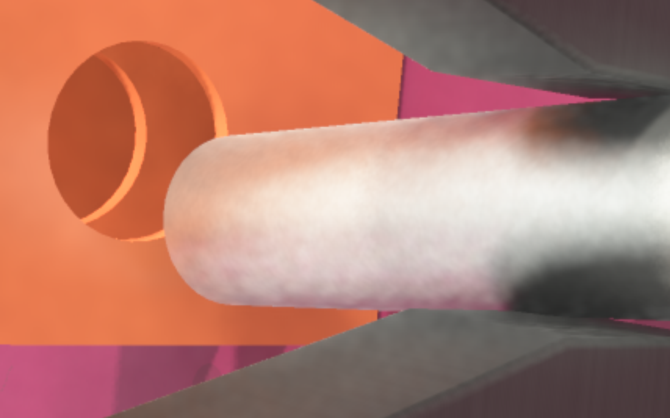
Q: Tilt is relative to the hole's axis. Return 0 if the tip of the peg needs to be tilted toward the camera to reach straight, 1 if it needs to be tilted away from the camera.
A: 1
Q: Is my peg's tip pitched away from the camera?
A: No.
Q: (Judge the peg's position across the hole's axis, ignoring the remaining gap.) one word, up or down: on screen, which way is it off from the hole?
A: down
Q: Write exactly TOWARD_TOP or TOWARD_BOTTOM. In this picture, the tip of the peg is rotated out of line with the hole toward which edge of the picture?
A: TOWARD_BOTTOM
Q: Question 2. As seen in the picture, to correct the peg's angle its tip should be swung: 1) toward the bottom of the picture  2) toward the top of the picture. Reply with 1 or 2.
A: 2
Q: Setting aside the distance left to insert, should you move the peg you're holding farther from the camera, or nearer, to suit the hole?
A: Nearer
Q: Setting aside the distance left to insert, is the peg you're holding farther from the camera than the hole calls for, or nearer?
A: Farther
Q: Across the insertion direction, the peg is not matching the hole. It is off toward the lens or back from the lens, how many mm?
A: Back from the lens, 9.0 mm.
